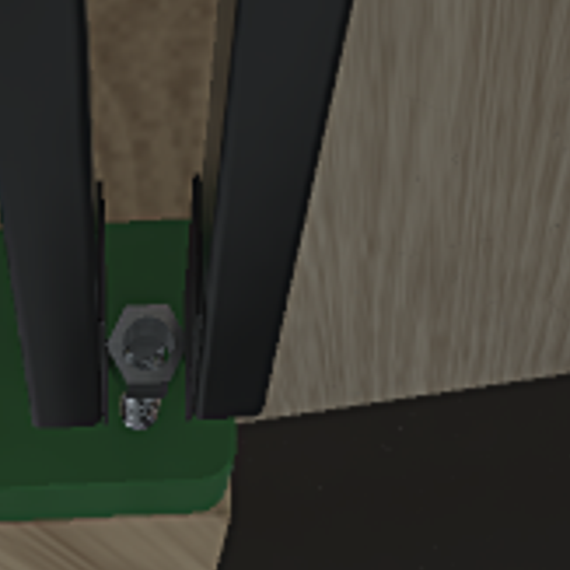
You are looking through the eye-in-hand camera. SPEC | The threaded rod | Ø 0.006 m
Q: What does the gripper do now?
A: Tilt the held hex nut's tail end 2 degrees away from the viewer, pivoting on its leading end. Shift the held hex nut 3.5 mm away from the viewer. Then push it straight on.
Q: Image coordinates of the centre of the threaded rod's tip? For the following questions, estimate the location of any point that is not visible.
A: (144, 337)
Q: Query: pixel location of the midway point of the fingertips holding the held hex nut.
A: (146, 361)
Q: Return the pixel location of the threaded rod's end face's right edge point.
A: (165, 338)
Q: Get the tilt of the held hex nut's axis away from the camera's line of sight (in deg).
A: 24 degrees
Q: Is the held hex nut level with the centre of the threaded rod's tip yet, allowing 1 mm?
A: Yes
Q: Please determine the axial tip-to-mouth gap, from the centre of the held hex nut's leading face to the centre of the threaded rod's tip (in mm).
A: 0.6 mm
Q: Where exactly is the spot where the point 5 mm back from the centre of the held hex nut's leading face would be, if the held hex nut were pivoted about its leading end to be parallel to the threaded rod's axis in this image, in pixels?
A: (146, 342)
